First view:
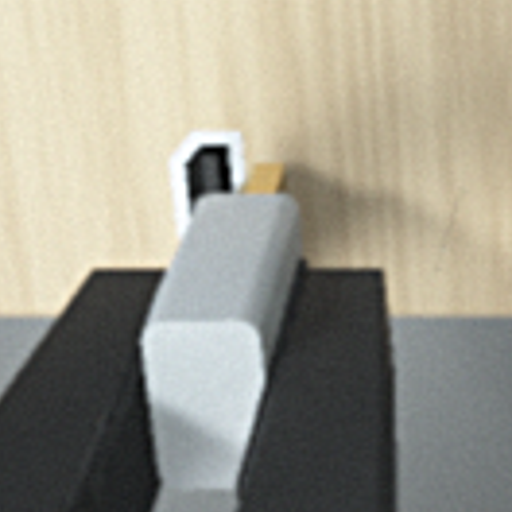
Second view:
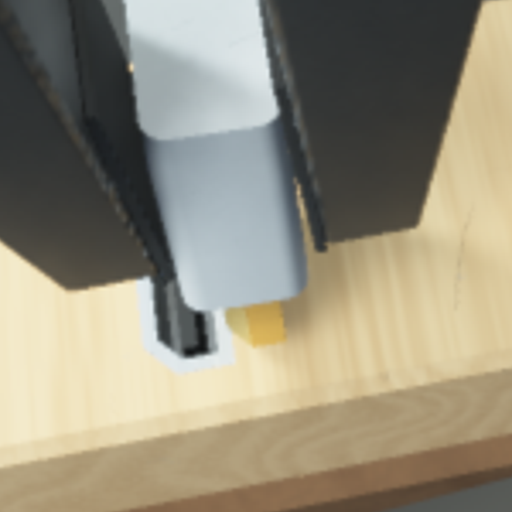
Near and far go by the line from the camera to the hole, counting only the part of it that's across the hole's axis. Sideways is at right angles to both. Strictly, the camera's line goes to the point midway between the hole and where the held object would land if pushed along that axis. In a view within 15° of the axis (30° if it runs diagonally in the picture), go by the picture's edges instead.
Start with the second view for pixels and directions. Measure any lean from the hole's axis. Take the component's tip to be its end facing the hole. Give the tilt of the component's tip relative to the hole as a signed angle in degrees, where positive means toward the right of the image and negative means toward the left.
-2.8°

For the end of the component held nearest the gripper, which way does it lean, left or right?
right

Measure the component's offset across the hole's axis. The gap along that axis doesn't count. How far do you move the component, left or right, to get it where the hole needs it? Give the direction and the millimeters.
5.4 mm left

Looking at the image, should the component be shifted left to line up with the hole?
Yes

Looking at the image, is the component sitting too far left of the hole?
No
